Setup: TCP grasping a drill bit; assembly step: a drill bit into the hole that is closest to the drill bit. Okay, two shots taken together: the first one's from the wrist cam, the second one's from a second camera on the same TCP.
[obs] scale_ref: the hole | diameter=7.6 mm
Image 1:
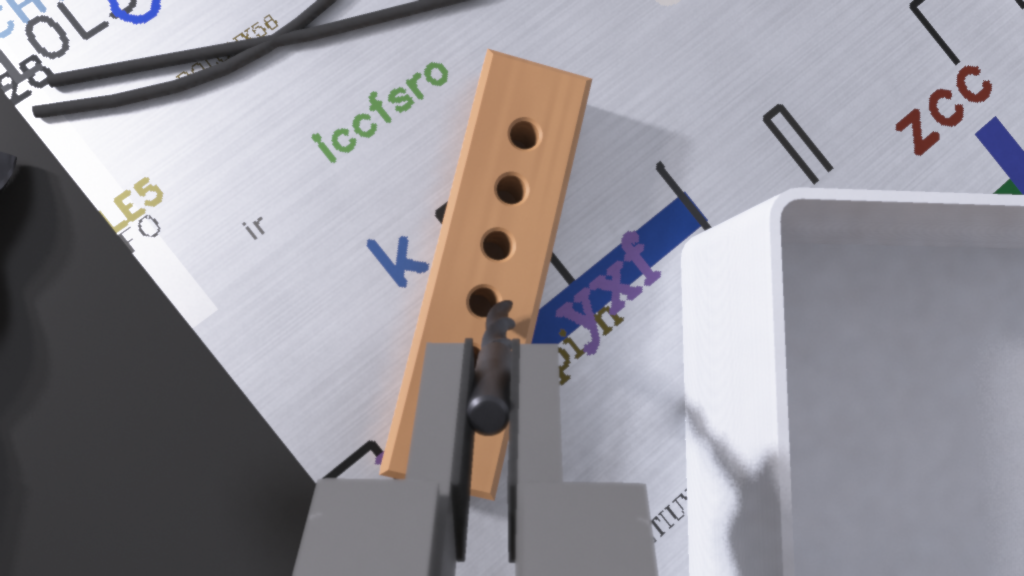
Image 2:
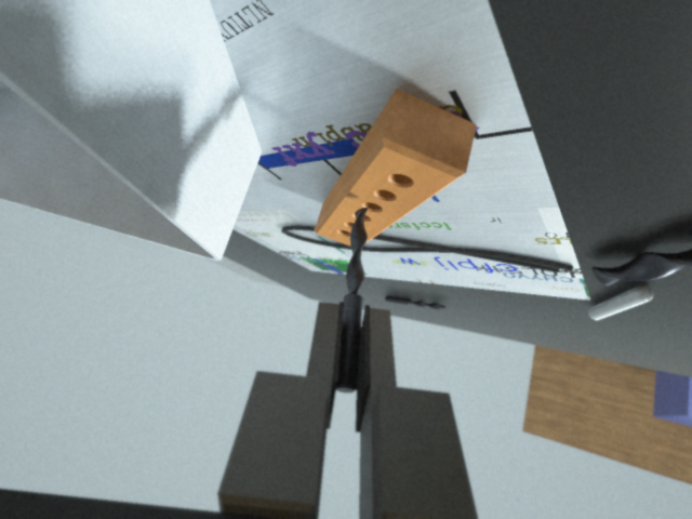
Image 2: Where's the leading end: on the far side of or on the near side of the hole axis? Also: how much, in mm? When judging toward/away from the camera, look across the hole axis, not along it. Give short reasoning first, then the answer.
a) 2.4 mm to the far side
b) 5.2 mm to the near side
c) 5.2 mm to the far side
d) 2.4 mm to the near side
Leading end at [361, 211], hole at [372, 207]
Gap along the axis ≈ 3.9 mm
Pushed straight in, it lands at [363, 202]
Its miss has a component of 2.3 px to the near side
Scale that way ≈ 0.96 px/mm
Offset = 2.3 / 0.96 = 2.4 mm
So: d

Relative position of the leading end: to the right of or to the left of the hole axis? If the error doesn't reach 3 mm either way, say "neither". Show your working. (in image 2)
Leading end at [361, 211], hole at [372, 207]
Gap along the axis ≈ 3.9 mm
Pushed straight in, it lands at [363, 202]
Its miss has a component of 9.7 px left
Scale that way ≈ 2.41 px/mm
Offset = 9.7 / 2.41 = 4.0 mm
So: left

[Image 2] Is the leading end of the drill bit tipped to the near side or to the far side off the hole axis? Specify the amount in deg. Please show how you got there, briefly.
If it were straight, the drill bit would be seen about 68° from end-on
It's seen about 49° from end-on
Its rear end leans 68 - 49 = 19° to the near side, so its leading end points to the far side
So: far side, 19°
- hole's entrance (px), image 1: [484, 302]
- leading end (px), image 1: [502, 310]
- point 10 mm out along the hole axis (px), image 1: [488, 297]
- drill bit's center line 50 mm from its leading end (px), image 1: [493, 374]
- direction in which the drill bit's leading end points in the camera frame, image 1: [0.02, -0.21, 0.98]
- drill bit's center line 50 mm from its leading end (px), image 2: [351, 324]
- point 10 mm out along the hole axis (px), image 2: [366, 229]
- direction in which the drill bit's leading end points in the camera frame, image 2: [0.09, -0.83, 0.55]
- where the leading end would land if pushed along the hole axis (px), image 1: [500, 312]

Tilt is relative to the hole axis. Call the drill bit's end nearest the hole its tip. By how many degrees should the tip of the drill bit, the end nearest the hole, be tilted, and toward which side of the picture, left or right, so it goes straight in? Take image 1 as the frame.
9° to the left
